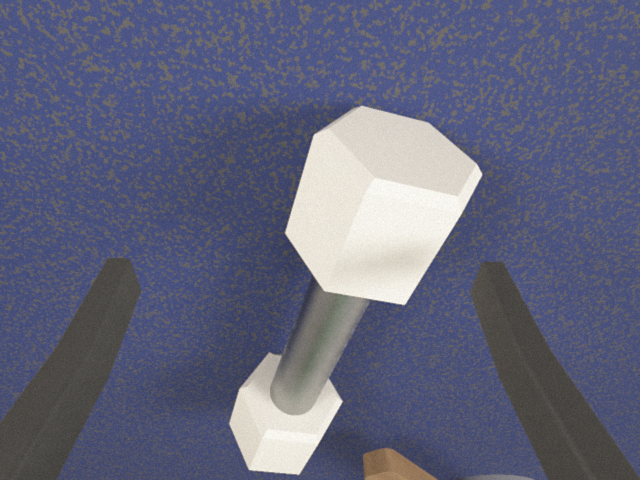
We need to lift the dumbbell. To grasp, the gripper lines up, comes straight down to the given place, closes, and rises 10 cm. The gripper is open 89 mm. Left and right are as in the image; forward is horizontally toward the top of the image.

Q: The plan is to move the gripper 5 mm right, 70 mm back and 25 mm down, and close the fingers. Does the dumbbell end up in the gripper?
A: No

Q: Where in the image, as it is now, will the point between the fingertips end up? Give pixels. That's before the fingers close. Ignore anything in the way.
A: (323, 348)
